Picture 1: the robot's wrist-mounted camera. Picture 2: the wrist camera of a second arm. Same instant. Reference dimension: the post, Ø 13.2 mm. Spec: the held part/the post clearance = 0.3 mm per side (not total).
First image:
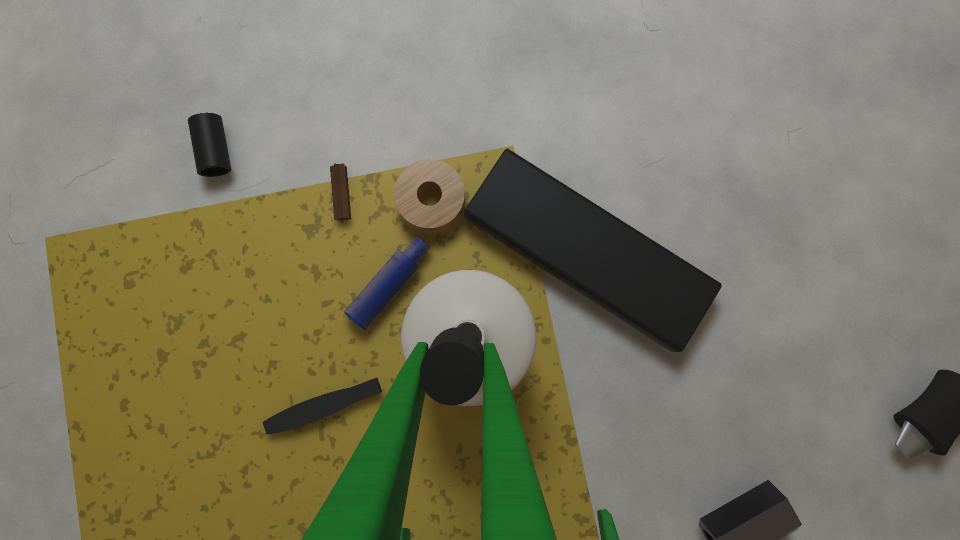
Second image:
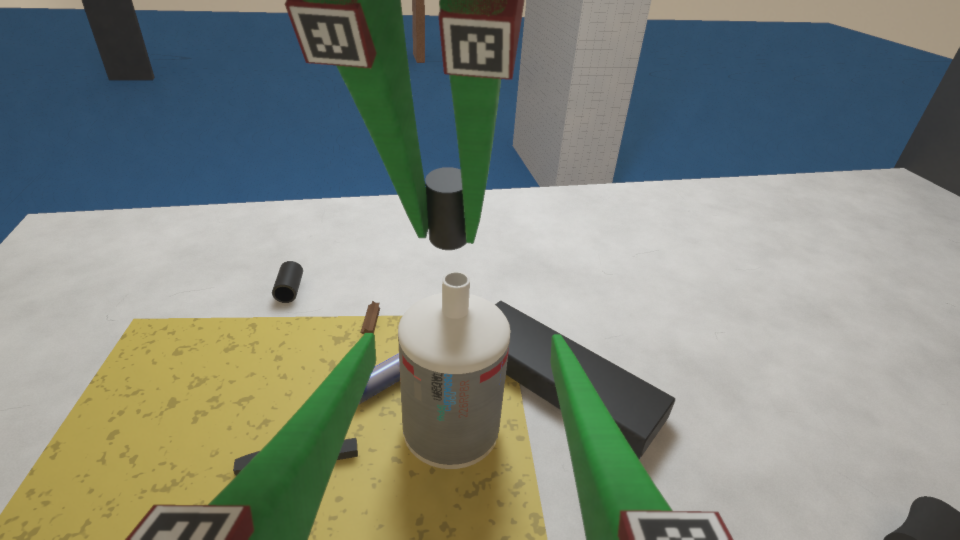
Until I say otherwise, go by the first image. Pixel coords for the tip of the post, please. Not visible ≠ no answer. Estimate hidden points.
(467, 336)
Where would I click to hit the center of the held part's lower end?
(456, 354)
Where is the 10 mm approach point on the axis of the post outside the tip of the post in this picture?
(467, 336)
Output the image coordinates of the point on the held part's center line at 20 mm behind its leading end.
(453, 366)
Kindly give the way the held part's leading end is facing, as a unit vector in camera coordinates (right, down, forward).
[0.01, -0.03, 1.00]
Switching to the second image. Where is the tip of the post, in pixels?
(456, 279)
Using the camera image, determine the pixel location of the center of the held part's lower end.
(449, 237)
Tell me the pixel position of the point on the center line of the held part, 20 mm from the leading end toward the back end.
(448, 200)
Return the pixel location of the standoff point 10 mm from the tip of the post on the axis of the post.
(456, 261)
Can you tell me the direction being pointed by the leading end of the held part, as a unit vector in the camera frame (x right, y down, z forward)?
[-0.02, 0.72, 0.69]
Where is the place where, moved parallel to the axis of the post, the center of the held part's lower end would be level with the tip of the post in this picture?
(448, 285)
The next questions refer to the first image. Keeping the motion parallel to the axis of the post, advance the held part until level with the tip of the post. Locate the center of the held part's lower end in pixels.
(459, 352)
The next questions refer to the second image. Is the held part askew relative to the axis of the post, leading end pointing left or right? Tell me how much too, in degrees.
2° right
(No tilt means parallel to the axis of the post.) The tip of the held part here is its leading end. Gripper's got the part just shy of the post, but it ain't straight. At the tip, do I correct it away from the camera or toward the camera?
Toward
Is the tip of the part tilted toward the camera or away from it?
away
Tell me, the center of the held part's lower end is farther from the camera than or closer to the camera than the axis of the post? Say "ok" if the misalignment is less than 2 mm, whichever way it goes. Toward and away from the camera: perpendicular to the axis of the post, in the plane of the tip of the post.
Closer
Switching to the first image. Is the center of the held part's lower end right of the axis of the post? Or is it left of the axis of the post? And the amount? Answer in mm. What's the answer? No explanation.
3.0 mm left
